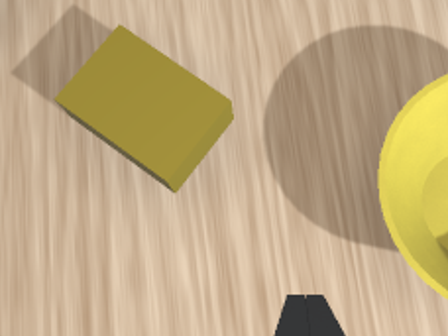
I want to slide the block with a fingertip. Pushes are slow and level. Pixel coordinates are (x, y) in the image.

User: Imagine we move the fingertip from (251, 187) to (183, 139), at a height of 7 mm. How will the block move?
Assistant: It slides along with almost no turn.
